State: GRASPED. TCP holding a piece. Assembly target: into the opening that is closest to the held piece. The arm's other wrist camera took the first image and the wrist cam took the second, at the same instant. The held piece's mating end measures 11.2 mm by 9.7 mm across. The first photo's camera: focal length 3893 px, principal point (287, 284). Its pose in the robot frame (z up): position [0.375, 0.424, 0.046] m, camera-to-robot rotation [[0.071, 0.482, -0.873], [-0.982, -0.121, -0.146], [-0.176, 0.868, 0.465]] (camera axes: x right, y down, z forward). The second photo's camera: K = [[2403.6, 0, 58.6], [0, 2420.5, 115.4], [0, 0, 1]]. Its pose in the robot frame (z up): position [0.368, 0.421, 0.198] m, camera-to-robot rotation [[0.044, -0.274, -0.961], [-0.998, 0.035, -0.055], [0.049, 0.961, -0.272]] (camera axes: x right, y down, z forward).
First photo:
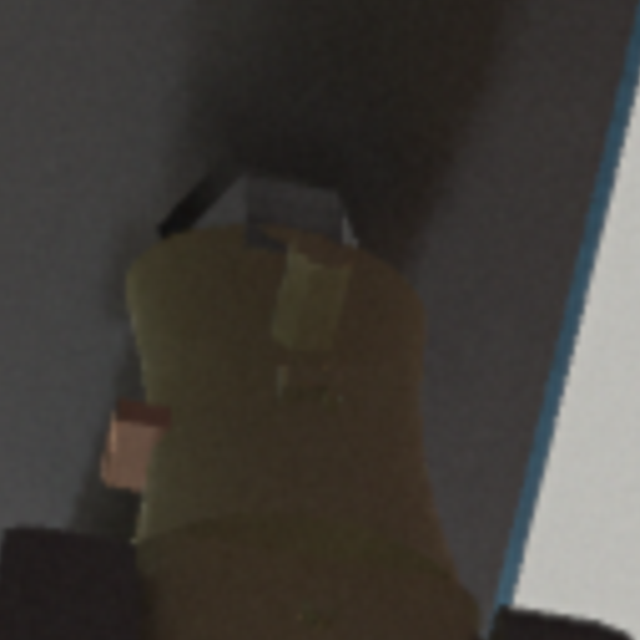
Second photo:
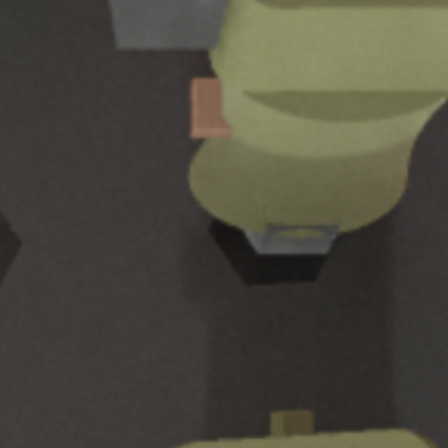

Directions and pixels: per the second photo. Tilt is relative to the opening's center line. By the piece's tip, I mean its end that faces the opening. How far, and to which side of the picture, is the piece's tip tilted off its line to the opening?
6° to the left
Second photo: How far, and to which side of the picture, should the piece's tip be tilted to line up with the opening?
6° to the right
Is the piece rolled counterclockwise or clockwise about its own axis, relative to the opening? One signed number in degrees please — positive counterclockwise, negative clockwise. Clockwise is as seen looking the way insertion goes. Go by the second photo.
-2
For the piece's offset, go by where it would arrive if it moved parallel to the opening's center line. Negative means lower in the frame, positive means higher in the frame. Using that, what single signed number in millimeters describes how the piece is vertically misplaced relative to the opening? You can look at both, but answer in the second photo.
+2 mm
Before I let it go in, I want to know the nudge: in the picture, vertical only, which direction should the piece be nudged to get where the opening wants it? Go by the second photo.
Down
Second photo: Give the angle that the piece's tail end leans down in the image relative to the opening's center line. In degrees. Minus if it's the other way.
-1
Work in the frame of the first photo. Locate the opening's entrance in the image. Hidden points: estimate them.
(251, 245)
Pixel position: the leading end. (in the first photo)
(272, 253)
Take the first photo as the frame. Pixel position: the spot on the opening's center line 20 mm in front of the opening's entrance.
(222, 411)
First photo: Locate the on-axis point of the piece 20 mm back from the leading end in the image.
(285, 423)
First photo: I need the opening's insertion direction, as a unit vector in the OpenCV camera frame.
[0.07, -0.46, 0.89]
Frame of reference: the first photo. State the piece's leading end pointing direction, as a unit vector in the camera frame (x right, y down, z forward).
[-0.04, -0.46, 0.89]
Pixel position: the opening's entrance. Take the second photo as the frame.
(276, 225)
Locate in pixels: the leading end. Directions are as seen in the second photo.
(289, 197)
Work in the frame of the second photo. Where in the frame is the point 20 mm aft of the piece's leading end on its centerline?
(316, 128)
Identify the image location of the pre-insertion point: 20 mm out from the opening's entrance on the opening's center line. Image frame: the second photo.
(272, 166)
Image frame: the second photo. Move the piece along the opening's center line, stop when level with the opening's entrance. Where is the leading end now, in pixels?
(289, 207)
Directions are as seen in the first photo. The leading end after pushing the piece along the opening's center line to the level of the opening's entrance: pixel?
(276, 227)
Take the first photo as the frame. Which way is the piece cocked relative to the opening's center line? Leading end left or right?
left
